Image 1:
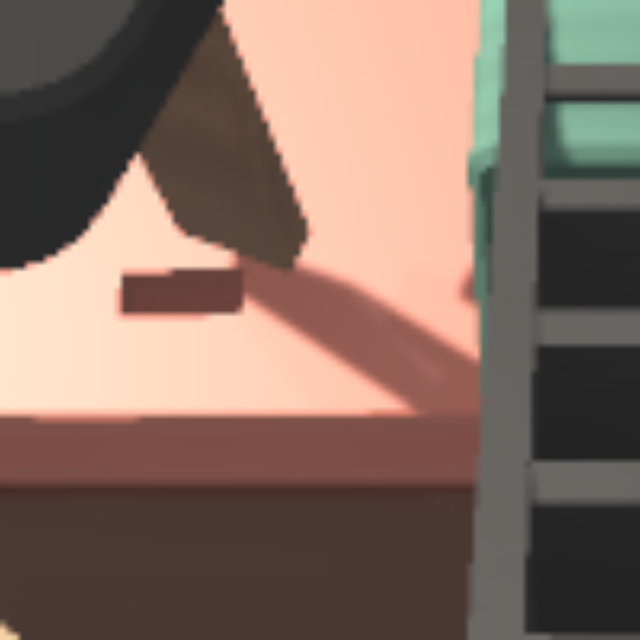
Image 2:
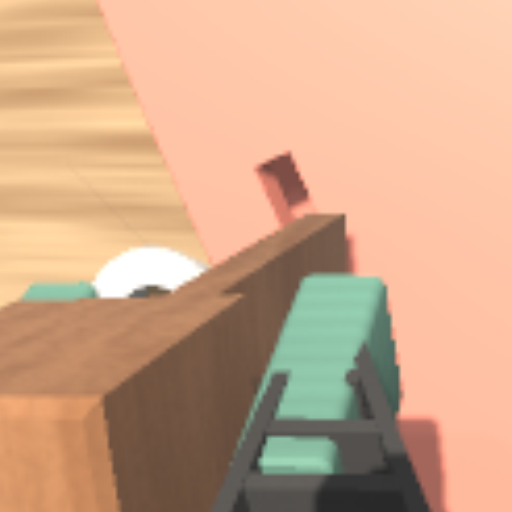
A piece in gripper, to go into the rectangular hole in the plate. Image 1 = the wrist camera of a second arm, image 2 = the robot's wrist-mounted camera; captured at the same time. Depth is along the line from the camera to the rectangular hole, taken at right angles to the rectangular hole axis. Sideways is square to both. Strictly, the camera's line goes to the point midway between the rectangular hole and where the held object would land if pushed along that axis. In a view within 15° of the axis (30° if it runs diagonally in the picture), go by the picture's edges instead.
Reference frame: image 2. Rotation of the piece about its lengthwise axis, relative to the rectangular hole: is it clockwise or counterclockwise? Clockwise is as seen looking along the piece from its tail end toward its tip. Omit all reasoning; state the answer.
Clockwise

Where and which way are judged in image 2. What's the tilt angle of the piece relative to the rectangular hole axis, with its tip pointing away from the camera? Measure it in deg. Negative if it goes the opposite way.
2

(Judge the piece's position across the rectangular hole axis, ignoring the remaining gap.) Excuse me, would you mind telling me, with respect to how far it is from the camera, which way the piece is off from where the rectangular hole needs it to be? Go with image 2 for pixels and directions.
Too near the camera
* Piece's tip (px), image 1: (244, 232)
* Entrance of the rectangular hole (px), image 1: (180, 292)
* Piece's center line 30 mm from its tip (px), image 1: (186, 104)
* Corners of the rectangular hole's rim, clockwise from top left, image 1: (121, 271), (245, 268), (241, 314), (117, 316)
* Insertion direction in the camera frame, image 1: [0.08, 0.52, 0.85]
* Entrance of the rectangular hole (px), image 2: (293, 208)
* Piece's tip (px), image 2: (328, 268)
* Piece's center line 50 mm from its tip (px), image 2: (203, 369)
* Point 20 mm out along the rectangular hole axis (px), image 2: (246, 233)
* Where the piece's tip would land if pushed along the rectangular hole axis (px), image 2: (344, 256)
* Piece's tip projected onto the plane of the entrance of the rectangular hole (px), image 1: (258, 261)
